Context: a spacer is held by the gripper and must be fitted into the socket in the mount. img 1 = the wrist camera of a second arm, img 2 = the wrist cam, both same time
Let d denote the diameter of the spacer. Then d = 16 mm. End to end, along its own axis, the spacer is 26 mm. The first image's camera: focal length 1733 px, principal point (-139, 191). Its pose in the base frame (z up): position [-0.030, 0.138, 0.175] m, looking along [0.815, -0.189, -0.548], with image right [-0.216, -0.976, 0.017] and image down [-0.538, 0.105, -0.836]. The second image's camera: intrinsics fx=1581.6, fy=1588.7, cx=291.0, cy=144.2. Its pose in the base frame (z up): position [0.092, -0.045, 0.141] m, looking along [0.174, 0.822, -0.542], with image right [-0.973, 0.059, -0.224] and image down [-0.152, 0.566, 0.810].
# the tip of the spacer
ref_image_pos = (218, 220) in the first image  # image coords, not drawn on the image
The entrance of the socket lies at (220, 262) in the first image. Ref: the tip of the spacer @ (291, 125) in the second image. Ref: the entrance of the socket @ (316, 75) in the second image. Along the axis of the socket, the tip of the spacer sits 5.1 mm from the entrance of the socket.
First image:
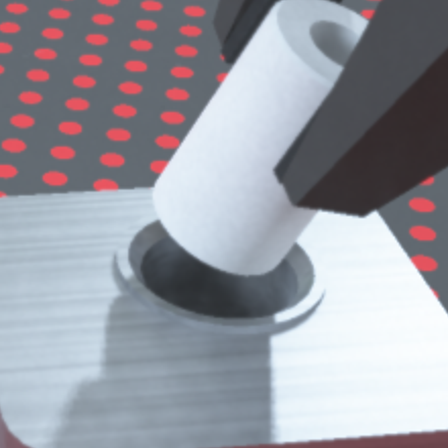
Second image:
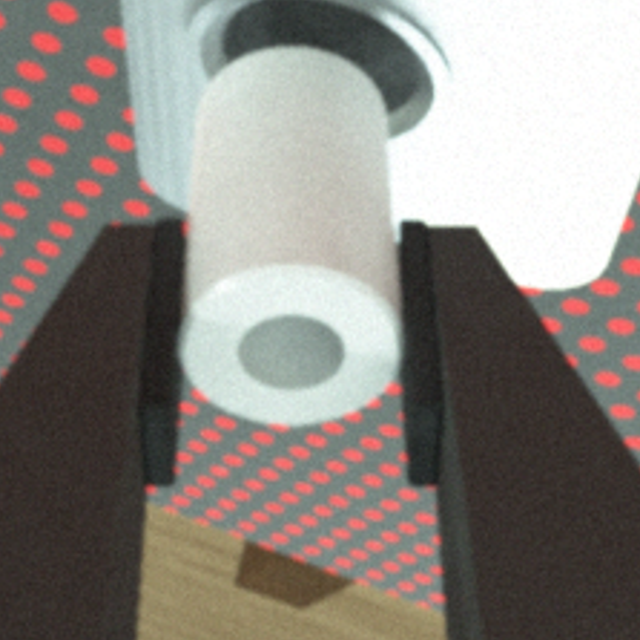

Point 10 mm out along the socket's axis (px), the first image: (232, 187)
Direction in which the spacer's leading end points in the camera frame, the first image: [-0.35, 0.68, 0.64]
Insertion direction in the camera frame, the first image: [-0.02, 0.84, 0.55]
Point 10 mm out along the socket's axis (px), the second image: (290, 172)
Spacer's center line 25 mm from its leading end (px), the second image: (291, 341)
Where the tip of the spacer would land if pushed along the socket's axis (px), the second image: (304, 77)
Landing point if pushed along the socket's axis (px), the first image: (212, 258)

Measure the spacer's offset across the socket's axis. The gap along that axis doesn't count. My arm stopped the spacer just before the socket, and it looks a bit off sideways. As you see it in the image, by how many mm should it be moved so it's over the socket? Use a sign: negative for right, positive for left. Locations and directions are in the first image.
-1.0 mm

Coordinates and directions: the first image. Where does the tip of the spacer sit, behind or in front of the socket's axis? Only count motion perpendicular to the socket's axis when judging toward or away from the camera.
Behind

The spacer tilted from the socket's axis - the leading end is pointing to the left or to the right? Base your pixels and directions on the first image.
Left

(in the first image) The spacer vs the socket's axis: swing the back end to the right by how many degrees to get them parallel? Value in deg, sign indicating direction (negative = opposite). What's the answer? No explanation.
-21

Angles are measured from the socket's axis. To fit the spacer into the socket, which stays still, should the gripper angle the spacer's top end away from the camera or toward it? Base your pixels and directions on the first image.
Angle the top end 4 degrees away from the camera.

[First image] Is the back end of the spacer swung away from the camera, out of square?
No
